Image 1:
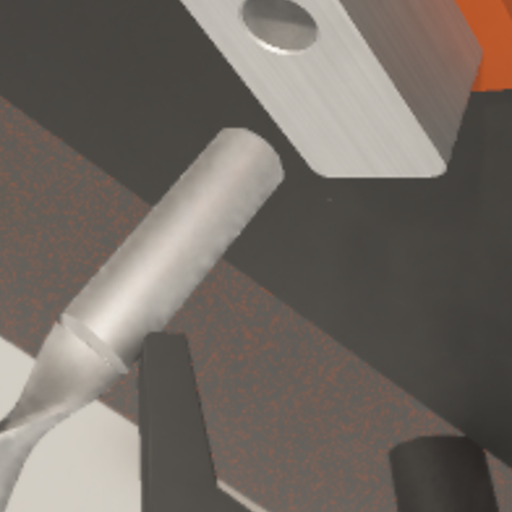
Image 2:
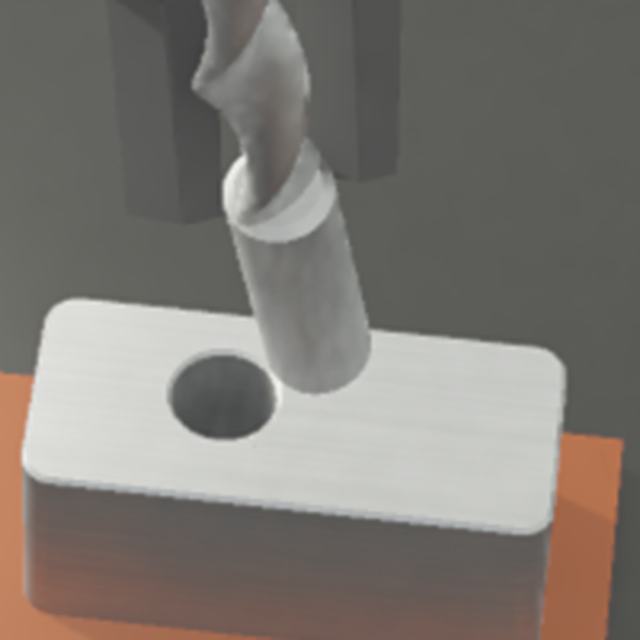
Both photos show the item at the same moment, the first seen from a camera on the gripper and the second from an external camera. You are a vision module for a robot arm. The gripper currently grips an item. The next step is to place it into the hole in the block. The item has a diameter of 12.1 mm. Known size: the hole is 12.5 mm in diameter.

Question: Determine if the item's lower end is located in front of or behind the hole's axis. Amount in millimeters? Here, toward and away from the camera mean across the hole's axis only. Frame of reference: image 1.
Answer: 10.7 mm behind
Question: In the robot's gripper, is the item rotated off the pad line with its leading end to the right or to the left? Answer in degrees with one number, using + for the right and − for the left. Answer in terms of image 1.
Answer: 37
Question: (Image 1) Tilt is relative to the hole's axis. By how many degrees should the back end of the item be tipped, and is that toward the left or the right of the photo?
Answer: 13°, toward the right.
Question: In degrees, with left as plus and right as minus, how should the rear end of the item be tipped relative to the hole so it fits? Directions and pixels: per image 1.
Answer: -13°
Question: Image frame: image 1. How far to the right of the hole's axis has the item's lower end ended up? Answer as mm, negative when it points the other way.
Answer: 5.2
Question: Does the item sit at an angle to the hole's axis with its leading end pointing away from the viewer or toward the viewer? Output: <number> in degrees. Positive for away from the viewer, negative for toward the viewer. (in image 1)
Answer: -4
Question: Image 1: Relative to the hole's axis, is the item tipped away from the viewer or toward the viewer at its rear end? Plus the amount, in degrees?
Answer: 4° away
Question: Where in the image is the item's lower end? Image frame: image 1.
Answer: (255, 150)
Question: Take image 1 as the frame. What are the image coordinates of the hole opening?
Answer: (278, 25)
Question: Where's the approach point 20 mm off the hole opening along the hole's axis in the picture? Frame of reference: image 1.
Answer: (229, 124)
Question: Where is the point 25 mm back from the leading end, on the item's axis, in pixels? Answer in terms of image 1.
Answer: (155, 270)
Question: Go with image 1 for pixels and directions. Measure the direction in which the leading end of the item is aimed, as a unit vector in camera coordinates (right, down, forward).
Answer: [0.63, -0.66, 0.42]
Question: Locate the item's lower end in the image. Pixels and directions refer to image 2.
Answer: (319, 351)
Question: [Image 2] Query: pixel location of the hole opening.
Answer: (224, 394)
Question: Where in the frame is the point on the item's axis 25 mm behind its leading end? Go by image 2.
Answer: (293, 249)
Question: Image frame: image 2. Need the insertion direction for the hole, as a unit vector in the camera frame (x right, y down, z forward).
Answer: [-0.01, 0.67, 0.74]
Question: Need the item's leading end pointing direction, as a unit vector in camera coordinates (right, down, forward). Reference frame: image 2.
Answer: [0.14, 0.51, 0.85]
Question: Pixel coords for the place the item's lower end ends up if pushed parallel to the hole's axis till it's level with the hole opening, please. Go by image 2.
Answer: (315, 434)
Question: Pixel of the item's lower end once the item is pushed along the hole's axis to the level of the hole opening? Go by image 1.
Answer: (290, 75)
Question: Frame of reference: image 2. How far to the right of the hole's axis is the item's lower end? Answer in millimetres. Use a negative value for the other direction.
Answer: 10.7
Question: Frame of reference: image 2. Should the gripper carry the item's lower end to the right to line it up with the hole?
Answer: No
